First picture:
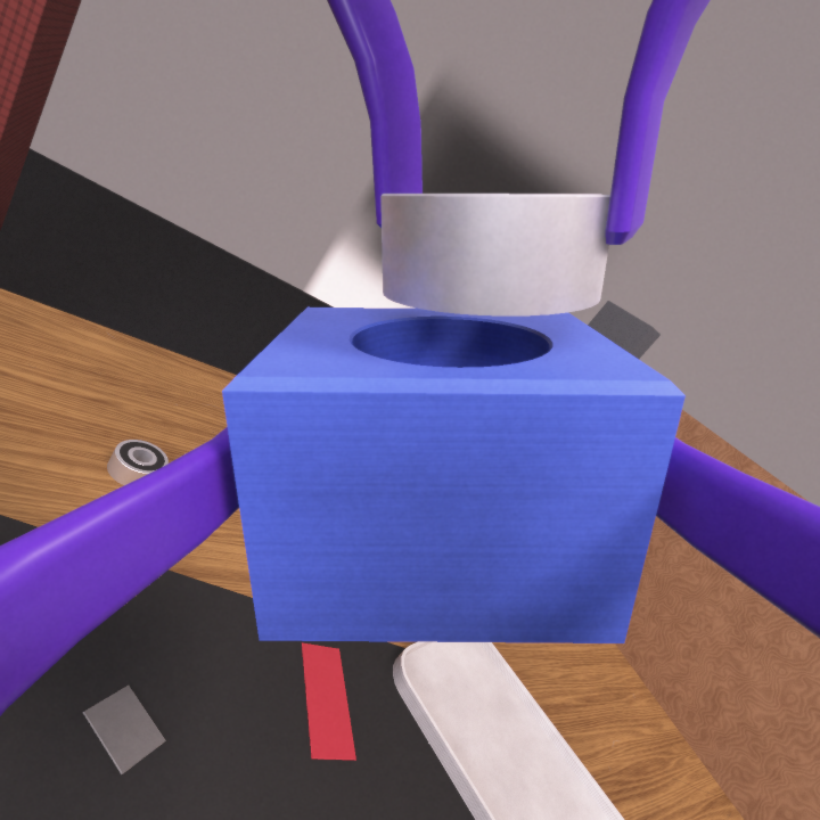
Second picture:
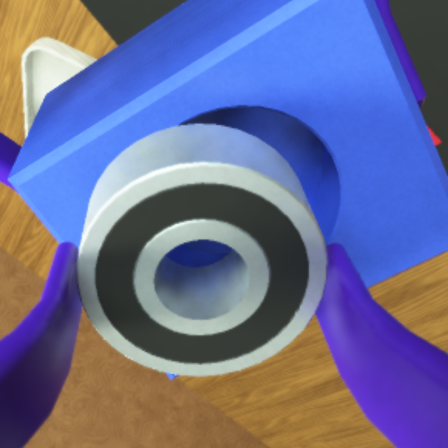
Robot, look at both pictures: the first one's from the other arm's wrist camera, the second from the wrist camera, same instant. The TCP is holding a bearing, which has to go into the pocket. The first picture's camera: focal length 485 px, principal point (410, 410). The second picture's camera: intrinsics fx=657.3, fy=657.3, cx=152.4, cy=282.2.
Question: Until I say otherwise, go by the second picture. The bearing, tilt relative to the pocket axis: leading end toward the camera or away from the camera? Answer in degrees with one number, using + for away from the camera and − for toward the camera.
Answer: 1
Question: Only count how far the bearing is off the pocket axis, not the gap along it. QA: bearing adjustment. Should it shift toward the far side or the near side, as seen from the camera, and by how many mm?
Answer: Far side, 2 mm
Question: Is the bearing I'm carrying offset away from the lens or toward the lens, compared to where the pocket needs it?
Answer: It's offset toward the lens.
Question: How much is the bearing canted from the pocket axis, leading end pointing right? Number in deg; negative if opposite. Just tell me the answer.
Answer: 0
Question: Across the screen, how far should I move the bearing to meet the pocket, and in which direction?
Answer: 7 mm to the right
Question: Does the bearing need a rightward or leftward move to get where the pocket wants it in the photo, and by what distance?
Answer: Rightward, 7 mm
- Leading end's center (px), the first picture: (488, 292)
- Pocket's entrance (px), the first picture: (449, 337)
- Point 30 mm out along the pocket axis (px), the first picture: (457, 160)
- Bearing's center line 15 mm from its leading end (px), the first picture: (494, 198)
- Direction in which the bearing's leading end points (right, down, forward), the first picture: [0.00, 0.91, 0.40]
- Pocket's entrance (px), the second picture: (236, 209)
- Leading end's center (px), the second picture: (196, 231)
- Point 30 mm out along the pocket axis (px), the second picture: (257, 308)
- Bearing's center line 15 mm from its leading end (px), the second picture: (201, 279)
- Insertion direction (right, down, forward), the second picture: [0.01, -0.55, 0.83]
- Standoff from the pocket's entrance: 9 mm
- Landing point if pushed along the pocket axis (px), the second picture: (194, 206)
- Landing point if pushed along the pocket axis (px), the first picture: (484, 343)
